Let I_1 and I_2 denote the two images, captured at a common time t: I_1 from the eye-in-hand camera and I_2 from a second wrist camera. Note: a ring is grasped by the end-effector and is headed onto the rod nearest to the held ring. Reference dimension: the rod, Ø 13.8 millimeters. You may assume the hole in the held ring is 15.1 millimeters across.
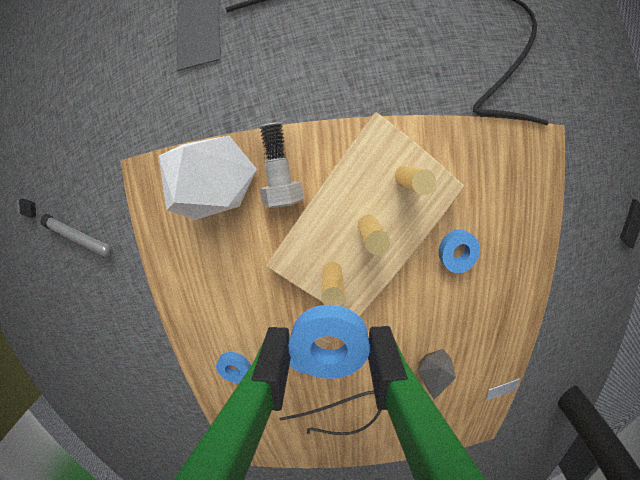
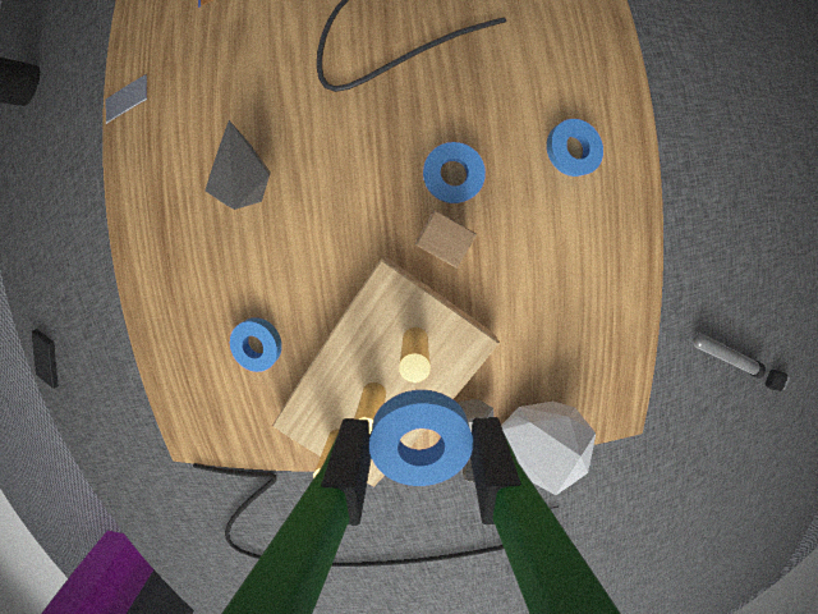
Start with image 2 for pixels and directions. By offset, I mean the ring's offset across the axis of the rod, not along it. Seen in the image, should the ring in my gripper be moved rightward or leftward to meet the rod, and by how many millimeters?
Leftward, 2.3 mm
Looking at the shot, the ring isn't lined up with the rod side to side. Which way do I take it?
Left
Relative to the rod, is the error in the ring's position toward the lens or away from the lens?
Away from the lens
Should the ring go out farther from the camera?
No
